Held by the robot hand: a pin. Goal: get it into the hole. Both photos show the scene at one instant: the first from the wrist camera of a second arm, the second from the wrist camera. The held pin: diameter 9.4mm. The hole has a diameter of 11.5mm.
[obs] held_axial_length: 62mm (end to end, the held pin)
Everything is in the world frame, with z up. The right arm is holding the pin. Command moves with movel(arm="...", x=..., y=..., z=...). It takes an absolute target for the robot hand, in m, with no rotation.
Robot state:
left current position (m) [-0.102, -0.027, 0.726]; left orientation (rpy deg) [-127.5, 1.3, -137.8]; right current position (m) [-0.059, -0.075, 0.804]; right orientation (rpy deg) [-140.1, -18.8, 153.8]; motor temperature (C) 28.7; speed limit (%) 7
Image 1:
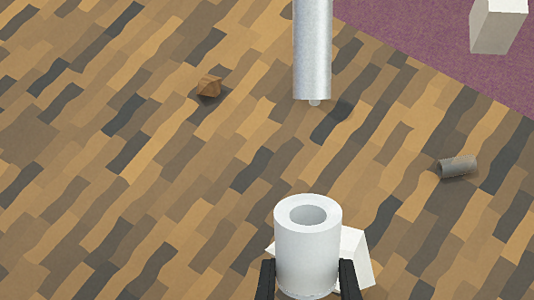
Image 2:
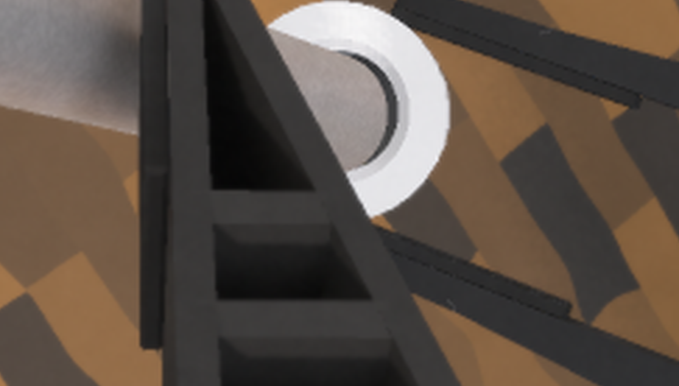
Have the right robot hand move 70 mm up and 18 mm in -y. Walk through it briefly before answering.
Now at [-0.059, -0.075, 0.804]
Move by [0.000, -0.018, 0.070]
x: -0.059 + 0.000 = -0.059
y: -0.075 - 0.018 = -0.093
z: 0.804 + 0.070 = 0.874
Final answer: movel(arm="right", x=-0.059, y=-0.093, z=0.874)
